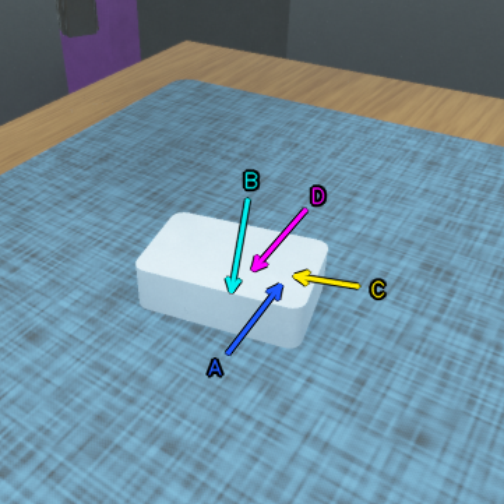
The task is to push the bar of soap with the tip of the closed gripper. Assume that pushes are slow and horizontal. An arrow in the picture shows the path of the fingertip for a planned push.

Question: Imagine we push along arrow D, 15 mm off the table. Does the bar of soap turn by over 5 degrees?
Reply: Yes.
